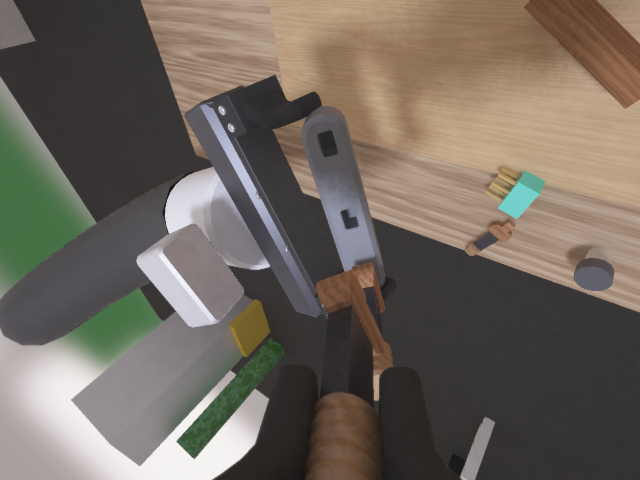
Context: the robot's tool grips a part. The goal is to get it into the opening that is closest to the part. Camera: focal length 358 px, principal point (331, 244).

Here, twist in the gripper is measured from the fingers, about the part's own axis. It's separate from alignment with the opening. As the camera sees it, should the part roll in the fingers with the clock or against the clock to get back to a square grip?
with the clock
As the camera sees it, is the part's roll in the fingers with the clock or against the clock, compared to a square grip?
against the clock
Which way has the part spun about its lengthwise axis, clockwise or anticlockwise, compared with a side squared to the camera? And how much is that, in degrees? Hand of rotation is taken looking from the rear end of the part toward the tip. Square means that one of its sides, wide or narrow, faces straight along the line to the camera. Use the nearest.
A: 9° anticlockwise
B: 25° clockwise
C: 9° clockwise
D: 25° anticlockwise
D
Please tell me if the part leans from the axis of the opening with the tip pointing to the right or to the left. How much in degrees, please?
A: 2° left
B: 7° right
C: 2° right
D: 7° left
C
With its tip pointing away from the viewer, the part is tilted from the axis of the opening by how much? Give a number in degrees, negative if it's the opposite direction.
12
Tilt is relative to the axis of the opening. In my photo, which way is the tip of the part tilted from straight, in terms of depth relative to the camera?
Away from the camera
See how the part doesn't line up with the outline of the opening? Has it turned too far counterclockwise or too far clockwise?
counterclockwise
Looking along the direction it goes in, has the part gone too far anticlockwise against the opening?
Yes
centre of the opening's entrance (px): (349, 219)
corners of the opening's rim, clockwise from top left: (340, 211), (353, 208), (359, 227), (346, 230)
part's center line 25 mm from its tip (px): (351, 330)
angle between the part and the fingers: 0°
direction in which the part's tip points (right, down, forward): [0.08, -0.35, 0.93]
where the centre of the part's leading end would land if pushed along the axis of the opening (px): (349, 219)
